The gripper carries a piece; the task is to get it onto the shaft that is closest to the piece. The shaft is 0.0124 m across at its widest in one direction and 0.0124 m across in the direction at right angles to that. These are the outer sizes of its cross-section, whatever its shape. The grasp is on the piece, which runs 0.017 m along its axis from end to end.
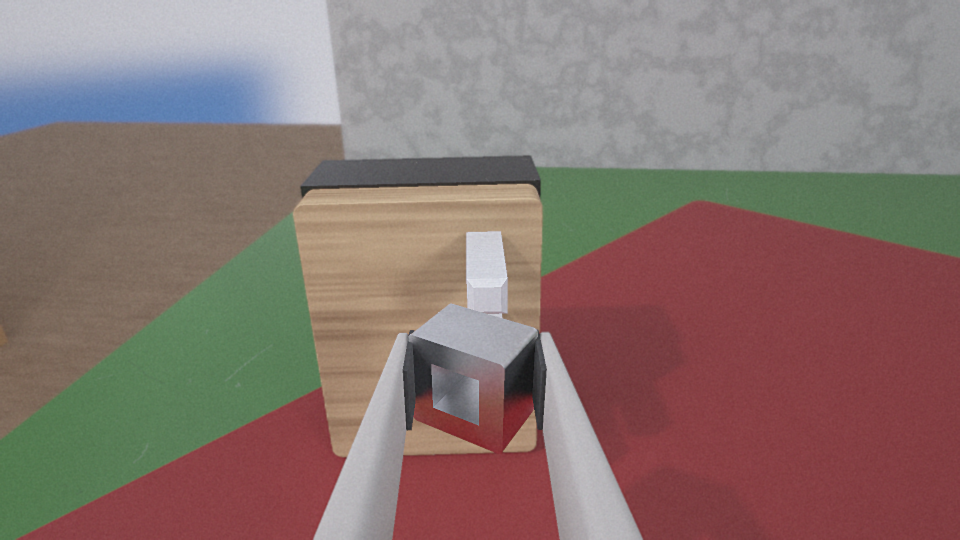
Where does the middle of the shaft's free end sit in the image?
(487, 299)
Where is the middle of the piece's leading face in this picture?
(491, 357)
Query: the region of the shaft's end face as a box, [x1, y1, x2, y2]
[473, 287, 501, 312]
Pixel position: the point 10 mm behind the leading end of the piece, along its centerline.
(471, 377)
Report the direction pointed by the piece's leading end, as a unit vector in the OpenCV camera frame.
[0.50, -0.38, 0.78]
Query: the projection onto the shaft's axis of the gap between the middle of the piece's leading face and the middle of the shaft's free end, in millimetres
31.3
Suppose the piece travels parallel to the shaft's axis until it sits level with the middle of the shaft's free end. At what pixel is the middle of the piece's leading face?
(487, 299)
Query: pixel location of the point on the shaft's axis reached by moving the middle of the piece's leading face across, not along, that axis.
(491, 357)
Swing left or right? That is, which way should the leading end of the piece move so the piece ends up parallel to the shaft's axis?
Left
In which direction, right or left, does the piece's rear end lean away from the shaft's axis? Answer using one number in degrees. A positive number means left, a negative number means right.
30.9
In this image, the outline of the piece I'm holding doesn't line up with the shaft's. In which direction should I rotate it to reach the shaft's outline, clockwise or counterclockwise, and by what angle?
Counterclockwise, 1.5°.
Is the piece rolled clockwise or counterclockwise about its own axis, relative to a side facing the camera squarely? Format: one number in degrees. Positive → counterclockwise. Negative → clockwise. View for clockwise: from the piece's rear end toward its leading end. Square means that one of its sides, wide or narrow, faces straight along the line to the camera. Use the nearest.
34.5
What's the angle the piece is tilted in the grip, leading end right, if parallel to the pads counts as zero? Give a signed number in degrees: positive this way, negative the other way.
30.8
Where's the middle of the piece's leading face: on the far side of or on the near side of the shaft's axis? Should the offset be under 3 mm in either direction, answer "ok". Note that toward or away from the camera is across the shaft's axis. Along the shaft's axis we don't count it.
ok
